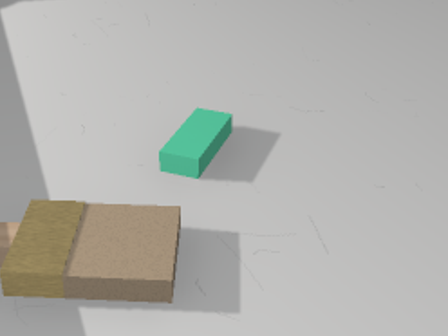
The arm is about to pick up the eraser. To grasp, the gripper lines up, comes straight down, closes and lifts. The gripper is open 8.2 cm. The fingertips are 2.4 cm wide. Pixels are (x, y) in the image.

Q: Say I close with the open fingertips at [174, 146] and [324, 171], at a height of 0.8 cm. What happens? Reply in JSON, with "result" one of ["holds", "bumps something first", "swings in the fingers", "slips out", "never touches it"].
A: {"result": "bumps something first"}
